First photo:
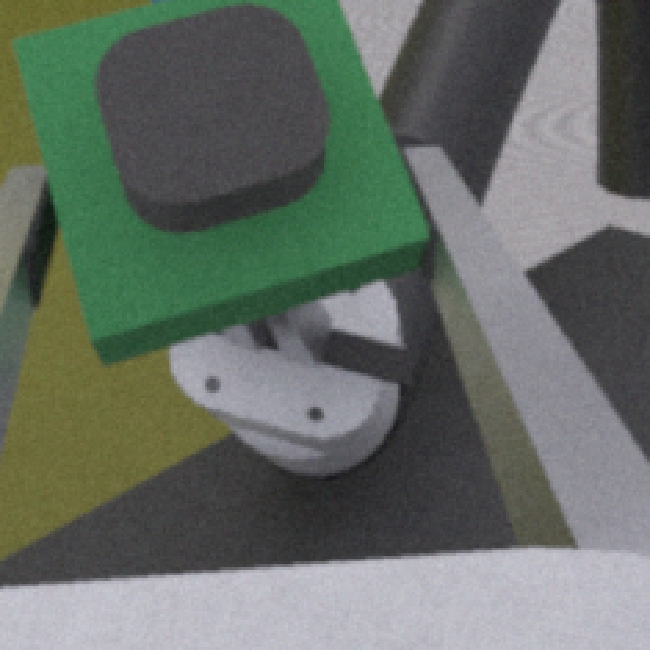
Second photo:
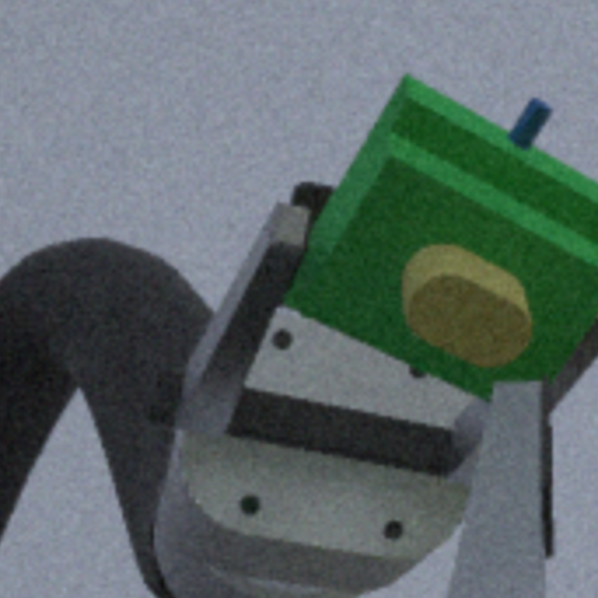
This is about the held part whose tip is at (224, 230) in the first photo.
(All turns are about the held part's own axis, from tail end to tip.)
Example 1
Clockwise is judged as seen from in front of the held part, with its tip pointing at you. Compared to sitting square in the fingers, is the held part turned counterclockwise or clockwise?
clockwise

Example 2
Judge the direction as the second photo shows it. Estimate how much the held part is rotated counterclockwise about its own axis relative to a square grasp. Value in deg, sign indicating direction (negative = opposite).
-14
